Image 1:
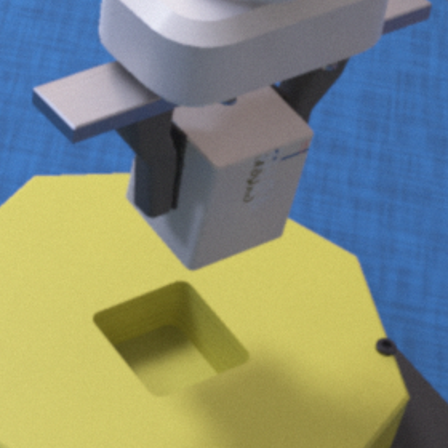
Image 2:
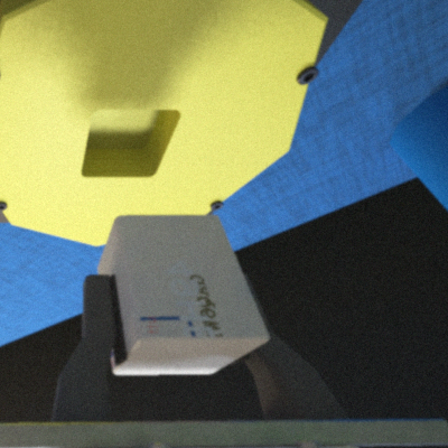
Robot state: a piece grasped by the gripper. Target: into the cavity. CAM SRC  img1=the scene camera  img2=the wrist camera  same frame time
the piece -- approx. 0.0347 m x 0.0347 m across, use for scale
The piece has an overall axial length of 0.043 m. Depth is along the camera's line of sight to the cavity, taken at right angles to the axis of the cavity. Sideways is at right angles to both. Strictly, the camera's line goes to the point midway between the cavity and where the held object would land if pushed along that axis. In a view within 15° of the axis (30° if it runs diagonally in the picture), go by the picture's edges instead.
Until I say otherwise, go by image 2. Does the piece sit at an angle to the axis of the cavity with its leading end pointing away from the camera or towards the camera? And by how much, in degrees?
0 deg
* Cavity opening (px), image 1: (170, 337)
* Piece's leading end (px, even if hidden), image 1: (203, 216)
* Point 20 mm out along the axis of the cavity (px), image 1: (181, 294)
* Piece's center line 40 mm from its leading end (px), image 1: (229, 118)
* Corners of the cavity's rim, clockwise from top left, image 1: (87, 315), (185, 277), (254, 359), (155, 400)
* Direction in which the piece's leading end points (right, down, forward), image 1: [-0.07, 0.71, 0.70]
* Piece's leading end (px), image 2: (151, 244)
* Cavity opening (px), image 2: (126, 147)
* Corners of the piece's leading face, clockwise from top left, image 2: (116, 214), (218, 214), (179, 268), (98, 268)
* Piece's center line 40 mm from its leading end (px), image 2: (179, 351)
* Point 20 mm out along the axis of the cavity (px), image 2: (134, 177)
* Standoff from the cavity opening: 54.8 mm
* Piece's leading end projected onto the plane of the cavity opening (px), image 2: (126, 147)
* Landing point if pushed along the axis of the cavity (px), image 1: (171, 336)
